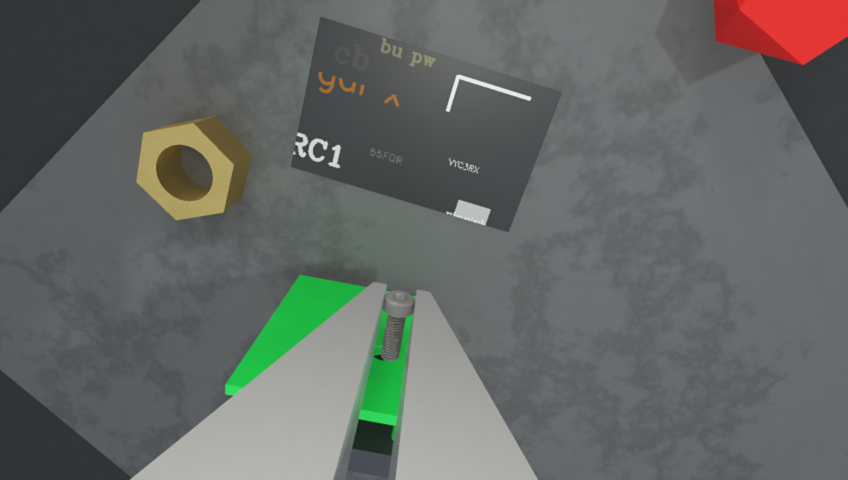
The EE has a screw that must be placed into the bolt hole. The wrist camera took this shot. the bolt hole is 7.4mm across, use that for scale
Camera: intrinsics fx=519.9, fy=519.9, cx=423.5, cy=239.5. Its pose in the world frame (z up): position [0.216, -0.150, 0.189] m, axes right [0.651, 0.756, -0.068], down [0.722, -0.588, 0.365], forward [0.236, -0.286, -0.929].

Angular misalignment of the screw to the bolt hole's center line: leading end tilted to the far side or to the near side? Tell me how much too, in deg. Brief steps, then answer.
Leading end at [389, 356]
20 mm back along its center line: [399, 301]
If it were straight, that would be at [399, 301]
The difference has a component of 0.0 px to the far side
At about 1.6 px/mm, that's 0.0 / 1.6 = 0.0 mm
Its back end leans asin(0.0 / 20) = 0° that way
Answer: 0 deg
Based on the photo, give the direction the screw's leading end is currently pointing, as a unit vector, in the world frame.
[0.64, -0.77, 0.00]
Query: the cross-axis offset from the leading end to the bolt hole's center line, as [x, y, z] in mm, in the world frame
[-1.7, -1.4, -1.4]
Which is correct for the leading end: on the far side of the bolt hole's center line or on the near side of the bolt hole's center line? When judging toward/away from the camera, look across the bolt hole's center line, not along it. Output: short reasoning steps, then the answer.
Leading end at [389, 356], bolt hole at [383, 352]
Gap along the axis ≈ 0.2 mm
Pushed straight in, it lands at [389, 356]
Its miss has a component of 2.7 px to the near side
Scale that way ≈ 1.83 px/mm
Offset = 2.7 / 1.83 = 1.5 mm
Answer: near side
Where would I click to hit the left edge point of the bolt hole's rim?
[372, 351]
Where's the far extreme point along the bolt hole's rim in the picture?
[384, 346]
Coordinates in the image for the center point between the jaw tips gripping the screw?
[399, 303]
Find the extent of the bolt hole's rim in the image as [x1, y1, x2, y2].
[372, 346, 394, 359]
